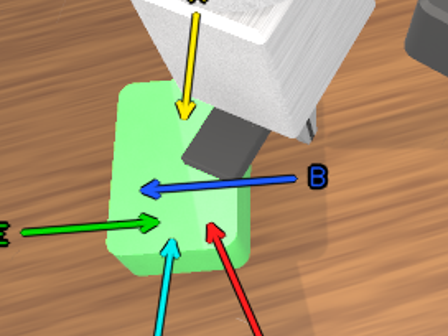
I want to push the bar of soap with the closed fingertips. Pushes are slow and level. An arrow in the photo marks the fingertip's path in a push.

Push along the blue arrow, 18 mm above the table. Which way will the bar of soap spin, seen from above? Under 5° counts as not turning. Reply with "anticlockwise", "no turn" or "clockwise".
clockwise
